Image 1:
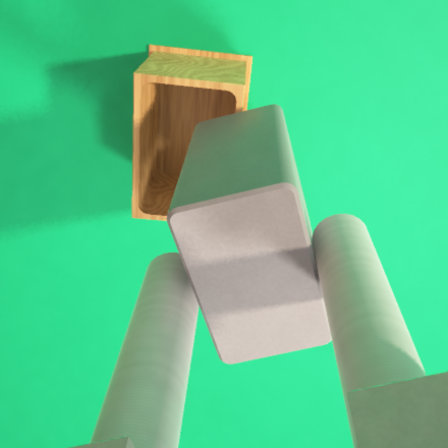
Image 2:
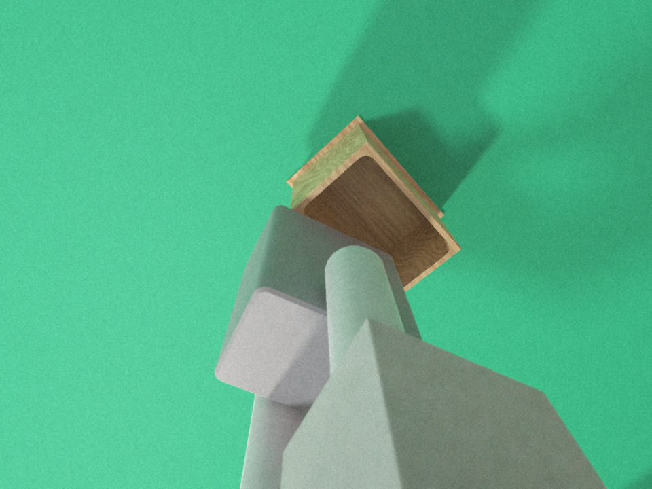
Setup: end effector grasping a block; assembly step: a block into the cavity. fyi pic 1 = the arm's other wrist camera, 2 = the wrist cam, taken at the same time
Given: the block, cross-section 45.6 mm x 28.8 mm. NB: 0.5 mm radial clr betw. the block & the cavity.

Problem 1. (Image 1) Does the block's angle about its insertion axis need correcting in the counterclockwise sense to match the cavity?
No.
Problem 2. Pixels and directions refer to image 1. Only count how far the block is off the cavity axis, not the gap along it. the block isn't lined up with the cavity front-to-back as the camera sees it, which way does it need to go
forward, toward the camera
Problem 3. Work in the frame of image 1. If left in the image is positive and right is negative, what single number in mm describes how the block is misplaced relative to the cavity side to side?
-23.4 mm
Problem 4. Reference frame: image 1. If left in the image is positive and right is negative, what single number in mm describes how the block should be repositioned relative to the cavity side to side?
+23.4 mm
